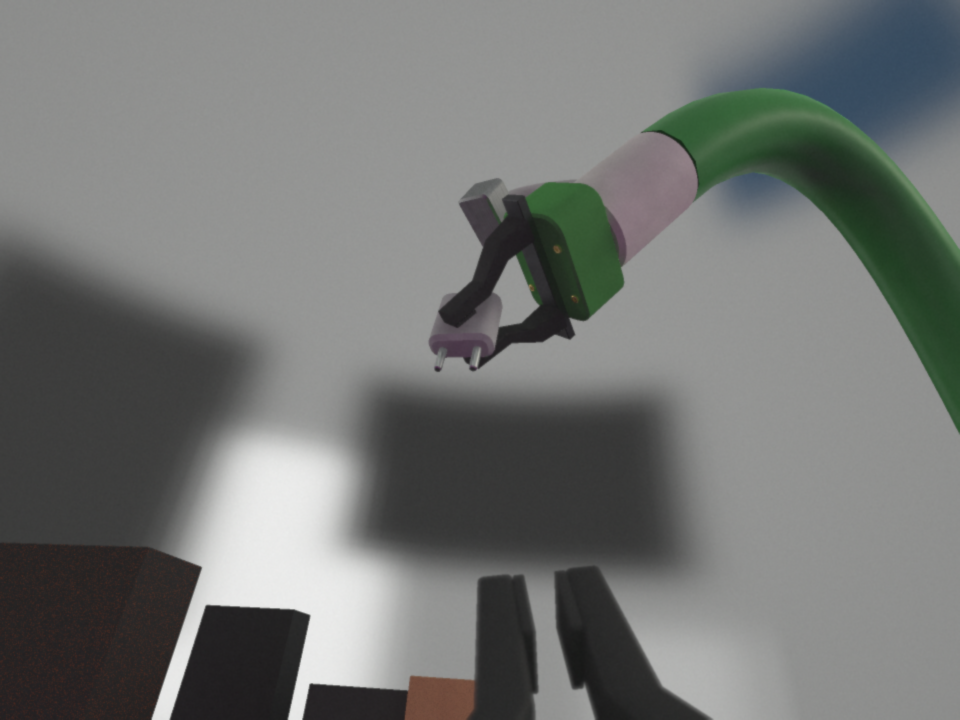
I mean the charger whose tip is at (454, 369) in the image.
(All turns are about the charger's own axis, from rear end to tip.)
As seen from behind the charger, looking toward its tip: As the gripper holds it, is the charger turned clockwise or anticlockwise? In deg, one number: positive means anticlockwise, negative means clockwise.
13
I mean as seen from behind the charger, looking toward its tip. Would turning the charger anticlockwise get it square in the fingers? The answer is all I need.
No
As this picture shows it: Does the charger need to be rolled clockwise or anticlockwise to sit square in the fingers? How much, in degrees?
13 deg anticlockwise
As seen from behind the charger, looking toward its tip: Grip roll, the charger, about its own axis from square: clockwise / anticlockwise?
Anticlockwise
